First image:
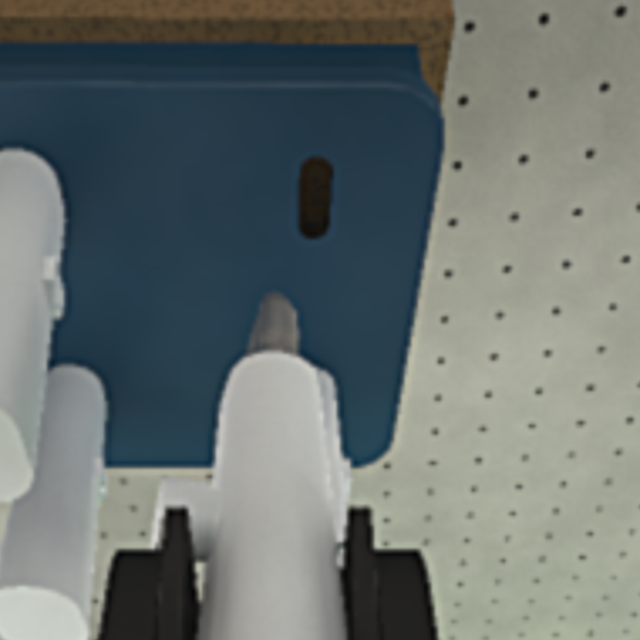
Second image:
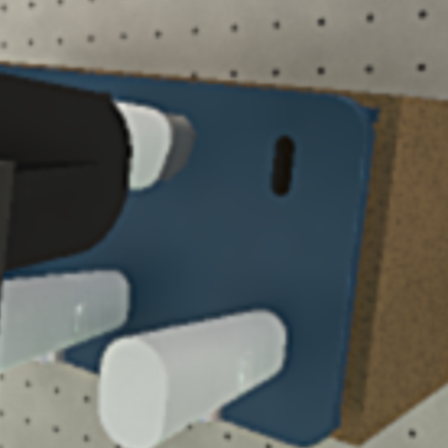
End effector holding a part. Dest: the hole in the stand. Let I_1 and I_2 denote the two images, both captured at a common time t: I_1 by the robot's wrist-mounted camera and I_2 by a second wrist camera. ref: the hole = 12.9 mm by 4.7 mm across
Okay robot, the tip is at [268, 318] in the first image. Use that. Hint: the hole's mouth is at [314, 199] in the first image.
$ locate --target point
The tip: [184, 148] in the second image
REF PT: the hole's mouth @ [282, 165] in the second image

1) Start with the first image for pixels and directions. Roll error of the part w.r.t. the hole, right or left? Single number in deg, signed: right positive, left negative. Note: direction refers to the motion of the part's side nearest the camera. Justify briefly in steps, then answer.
Across its tip, its midline runs from [257, 316] to [279, 321]
Matched to the hole, that would run from [256, 318] to [280, 318]
So it's rolled about 15° right
=> +15
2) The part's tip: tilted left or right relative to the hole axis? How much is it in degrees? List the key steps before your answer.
Tip at [268, 318]
30 mm back along its center line: [268, 510]
If it were straight, that would be at [265, 514]
The difference has a component of 3.0 px right
At about 9.53 px/mm, that's 3.0 / 9.53 = 0.3 mm
Its tail end leans asin(0.3 / 30) = 1° that way, so its tip points left
=> left, 1°
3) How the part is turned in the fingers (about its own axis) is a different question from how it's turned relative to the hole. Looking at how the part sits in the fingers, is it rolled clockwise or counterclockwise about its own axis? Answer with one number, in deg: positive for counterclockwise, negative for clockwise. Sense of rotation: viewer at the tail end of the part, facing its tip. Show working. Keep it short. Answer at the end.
Across its tip, its midline runs from [257, 316] to [279, 321]
Square in the fingers, that would run from [256, 318] to [280, 318]
So it's rolled about 15° clockwise
=> -15
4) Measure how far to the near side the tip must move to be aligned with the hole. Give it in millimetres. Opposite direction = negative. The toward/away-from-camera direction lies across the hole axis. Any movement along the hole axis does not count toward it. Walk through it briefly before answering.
The first image: tip at [268, 318], hole at [314, 199]
The second image: tip at [184, 148], hole at [282, 165]
Let g be the gap along the axis, d the offset away from the first image's camera, and s the offset to the right in the first image
s ≈ -6.2 mm
In the first image it looks 13.0 mm out along the axis: 0.56 g + 0.83 d + 0.03 s = 13.0
In the second image it looks -4.2 mm across the axis (down is positive): 0.99 d + 0.16 s = -4.2
Solving: g = 28.3 mm, d = -3.2 mm
=> -3.2
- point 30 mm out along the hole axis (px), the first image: [318, 348]
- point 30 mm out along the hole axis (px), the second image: [207, 170]
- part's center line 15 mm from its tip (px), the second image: [138, 147]
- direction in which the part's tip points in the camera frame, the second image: [0.62, 0.00, 0.79]
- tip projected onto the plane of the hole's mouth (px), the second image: [257, 147]
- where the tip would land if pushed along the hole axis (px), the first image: [270, 178]
